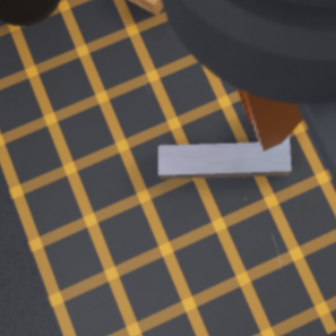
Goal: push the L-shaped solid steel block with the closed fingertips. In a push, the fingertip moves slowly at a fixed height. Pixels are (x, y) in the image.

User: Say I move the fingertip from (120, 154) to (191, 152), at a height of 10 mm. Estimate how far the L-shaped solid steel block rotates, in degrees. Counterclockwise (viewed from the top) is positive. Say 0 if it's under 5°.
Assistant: 0
